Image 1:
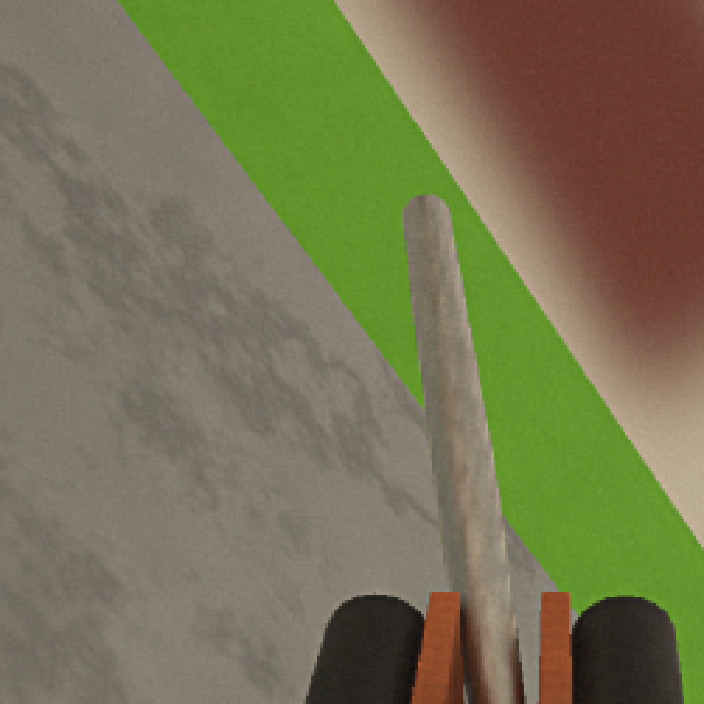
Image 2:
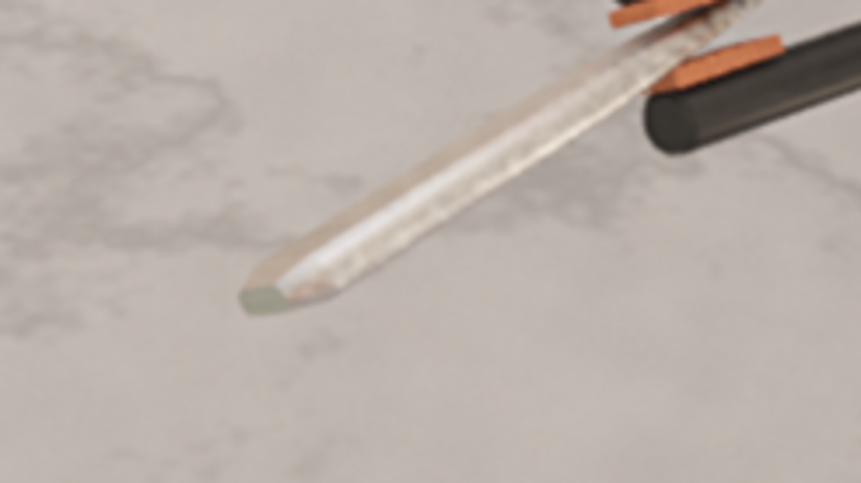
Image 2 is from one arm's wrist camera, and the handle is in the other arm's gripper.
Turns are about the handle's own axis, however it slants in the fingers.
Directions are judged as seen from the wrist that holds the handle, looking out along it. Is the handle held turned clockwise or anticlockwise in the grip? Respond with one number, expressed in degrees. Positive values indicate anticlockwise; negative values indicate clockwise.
0
